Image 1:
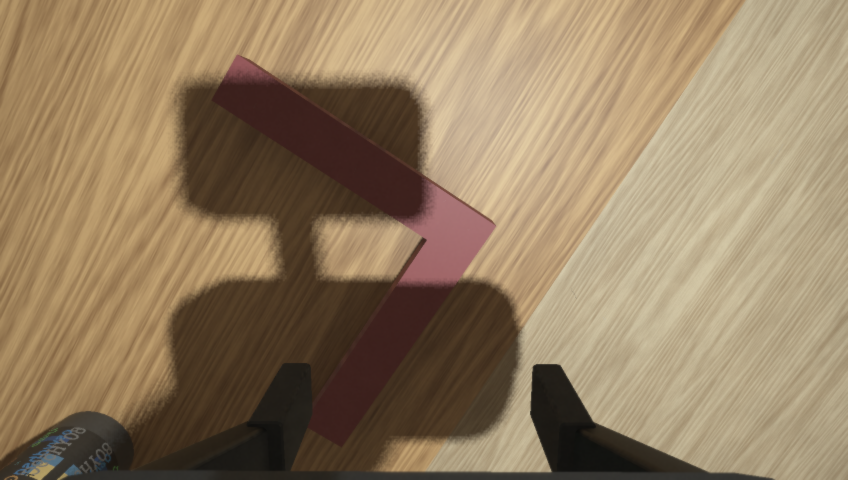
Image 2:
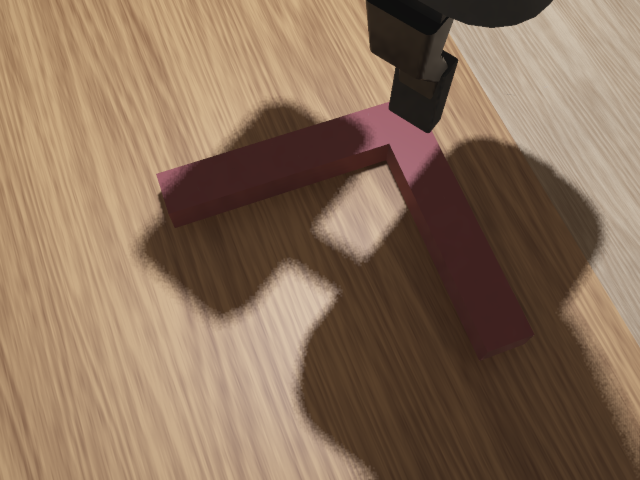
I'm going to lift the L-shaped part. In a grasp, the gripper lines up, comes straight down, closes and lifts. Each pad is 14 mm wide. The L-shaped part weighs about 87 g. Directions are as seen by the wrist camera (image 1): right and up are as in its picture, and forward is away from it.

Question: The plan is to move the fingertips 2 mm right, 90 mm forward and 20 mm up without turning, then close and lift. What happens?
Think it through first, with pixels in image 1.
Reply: Open fingertips: (356, 291) and (495, 292)
Their height above the table: 21 mm
Way in: clear.
Between the pads: nothing. They close 4 mm short of it.
Answer: The fingers miss it, and close on air.

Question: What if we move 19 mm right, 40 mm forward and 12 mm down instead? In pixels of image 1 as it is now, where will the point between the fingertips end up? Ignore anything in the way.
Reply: (473, 391)

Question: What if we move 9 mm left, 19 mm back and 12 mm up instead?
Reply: (388, 365)

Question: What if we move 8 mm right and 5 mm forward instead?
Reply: (447, 385)

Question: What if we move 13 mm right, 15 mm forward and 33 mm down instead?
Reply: (462, 478)
